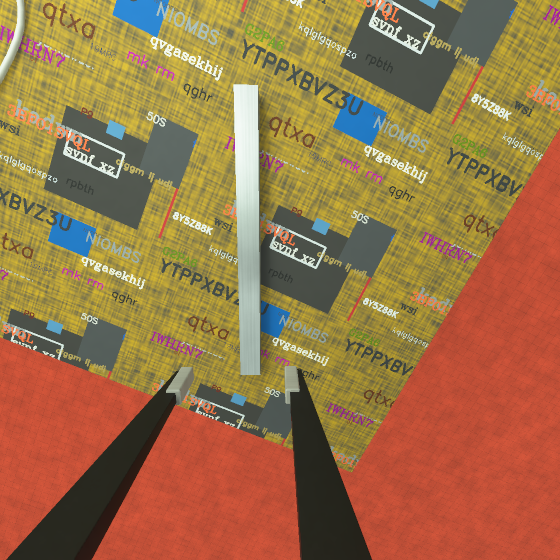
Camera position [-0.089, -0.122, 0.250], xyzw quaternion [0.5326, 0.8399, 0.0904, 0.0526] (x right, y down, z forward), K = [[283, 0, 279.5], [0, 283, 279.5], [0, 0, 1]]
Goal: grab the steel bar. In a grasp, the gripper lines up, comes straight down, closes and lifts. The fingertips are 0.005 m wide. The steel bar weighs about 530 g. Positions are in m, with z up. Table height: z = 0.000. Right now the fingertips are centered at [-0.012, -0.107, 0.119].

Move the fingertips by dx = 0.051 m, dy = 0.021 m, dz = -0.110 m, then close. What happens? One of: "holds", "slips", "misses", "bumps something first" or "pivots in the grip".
pivots in the grip

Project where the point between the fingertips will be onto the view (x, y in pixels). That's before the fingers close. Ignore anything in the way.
[253, 364]

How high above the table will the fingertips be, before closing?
0.009 m

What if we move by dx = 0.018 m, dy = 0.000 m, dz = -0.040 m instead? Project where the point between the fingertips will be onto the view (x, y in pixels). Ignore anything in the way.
[236, 363]

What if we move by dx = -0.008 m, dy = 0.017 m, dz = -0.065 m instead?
[276, 326]
